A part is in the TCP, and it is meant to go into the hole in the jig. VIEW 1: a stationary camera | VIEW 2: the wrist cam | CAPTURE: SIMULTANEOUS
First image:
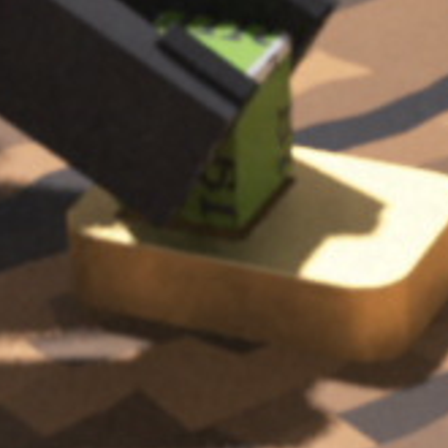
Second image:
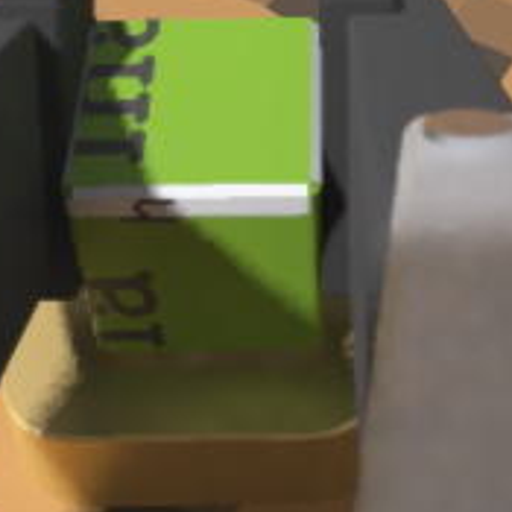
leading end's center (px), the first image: [205, 187]
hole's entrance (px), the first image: [205, 197]
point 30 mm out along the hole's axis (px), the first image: [198, 12]
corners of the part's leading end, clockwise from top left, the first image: [173, 148], [290, 169], [238, 229], [118, 206]
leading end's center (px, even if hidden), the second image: [216, 261]
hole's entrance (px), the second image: [216, 272]
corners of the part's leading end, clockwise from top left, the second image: [127, 185], [315, 183], [316, 346], [105, 349]
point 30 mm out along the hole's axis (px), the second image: [191, 46]
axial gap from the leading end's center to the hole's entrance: 1.6 mm
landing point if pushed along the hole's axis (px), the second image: [217, 272]
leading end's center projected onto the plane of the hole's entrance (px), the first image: [205, 197]

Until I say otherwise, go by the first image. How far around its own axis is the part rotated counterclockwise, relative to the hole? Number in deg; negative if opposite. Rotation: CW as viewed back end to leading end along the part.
0

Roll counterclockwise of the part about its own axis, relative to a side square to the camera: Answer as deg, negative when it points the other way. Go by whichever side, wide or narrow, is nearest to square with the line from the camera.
-26

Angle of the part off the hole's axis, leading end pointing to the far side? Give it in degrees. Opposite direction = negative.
0

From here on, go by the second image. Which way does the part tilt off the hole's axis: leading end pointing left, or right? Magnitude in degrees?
0°
